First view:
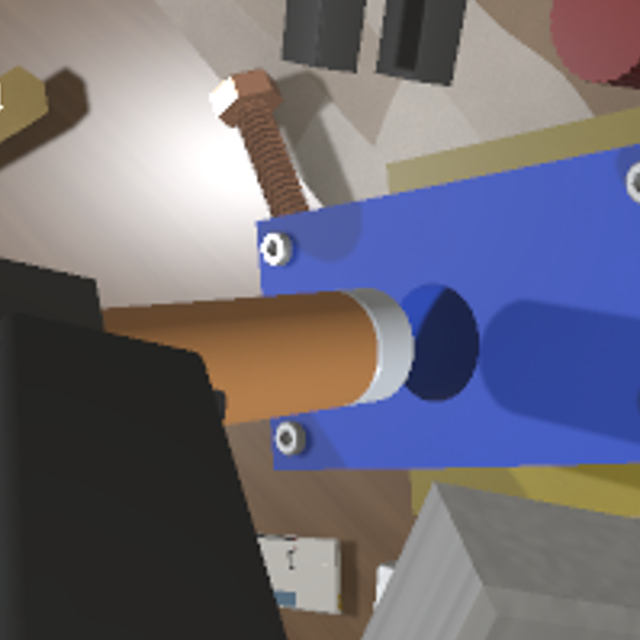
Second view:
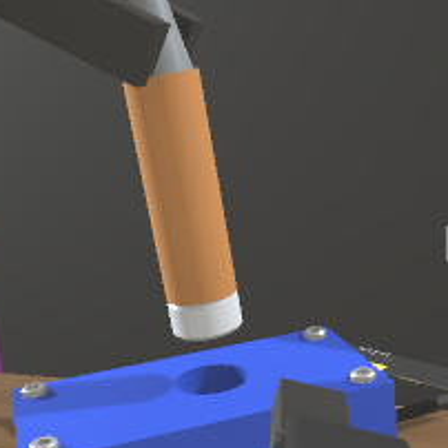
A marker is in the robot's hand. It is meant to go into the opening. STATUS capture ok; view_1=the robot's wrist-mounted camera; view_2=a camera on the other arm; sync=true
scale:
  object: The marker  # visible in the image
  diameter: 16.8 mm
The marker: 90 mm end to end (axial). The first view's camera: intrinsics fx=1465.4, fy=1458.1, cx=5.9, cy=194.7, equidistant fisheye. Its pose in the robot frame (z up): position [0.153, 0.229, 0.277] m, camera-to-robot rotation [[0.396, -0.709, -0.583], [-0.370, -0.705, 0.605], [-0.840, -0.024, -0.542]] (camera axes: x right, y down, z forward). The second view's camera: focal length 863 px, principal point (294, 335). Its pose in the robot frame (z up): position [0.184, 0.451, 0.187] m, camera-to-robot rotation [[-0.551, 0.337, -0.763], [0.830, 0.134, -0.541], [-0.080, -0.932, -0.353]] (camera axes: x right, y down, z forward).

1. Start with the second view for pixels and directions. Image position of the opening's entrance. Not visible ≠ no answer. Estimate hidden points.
(211, 378)
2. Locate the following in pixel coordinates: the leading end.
(208, 329)
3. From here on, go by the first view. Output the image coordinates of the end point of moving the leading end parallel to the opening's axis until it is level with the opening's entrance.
(430, 340)
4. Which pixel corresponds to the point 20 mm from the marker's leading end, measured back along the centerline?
(281, 355)
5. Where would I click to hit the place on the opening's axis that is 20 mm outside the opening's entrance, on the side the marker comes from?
(343, 348)
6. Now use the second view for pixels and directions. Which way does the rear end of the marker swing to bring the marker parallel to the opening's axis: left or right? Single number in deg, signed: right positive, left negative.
3
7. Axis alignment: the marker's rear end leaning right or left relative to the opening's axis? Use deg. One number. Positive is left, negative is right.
3
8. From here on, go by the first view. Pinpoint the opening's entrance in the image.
(433, 342)
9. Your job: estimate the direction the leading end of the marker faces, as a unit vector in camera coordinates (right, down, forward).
[0.81, -0.01, 0.59]
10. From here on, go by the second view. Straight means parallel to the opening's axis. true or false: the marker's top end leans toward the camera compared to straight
false
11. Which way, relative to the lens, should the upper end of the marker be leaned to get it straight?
Toward the lens
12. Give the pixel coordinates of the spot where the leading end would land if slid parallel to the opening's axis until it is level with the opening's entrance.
(214, 378)
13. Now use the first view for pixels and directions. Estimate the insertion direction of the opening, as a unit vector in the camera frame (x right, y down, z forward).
[0.84, 0.02, 0.54]
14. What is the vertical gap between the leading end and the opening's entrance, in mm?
13
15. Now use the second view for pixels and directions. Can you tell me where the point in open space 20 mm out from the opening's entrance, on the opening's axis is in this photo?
(202, 302)
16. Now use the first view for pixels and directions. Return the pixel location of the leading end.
(373, 344)
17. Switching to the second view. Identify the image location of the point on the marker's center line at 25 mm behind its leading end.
(189, 229)
